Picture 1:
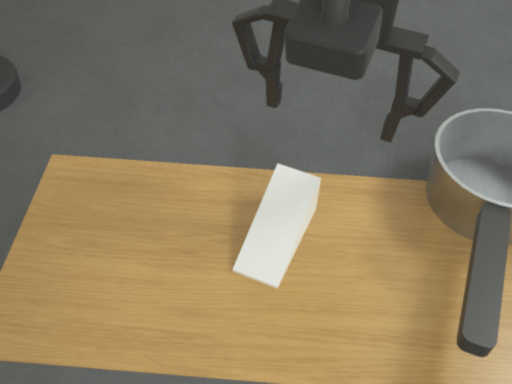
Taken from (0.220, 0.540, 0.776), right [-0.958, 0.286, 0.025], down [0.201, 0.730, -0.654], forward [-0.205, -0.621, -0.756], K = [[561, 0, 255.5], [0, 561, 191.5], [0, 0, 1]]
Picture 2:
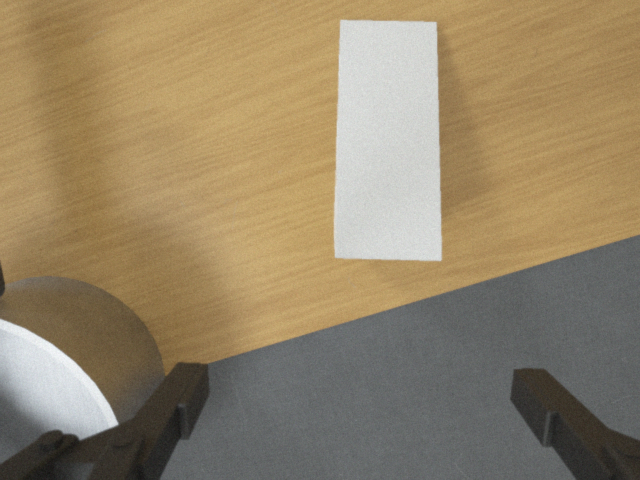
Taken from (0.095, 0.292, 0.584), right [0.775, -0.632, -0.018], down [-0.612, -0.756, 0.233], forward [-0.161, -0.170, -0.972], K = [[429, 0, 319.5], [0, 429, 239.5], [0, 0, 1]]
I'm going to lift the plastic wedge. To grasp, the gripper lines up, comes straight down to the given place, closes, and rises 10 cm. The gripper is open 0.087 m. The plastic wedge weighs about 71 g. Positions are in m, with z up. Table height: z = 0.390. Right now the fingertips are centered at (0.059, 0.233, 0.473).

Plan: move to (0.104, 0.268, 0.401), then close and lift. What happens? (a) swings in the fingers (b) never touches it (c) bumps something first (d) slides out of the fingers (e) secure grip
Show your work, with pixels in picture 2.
Open fingertips: (276, 166) and (483, 168)
Their height above the table: 0.011 m
Way in: clear.
The fingers overlap it by 0.020 m from their tips.
Width at the pads: 0.038 m
Once gripped, the pads press on it head-on.
Weight: about 71 g
Center of mass: (383, 166), 0.001 m horizontally from the middle of where it's gripped
The pads can hold that.
Answer: e

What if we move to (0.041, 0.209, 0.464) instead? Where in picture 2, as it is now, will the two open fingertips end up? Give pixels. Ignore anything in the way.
(225, 445) and (493, 450)

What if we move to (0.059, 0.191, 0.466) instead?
(302, 456) and (573, 461)

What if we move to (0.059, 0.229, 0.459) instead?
(229, 363) and (499, 367)
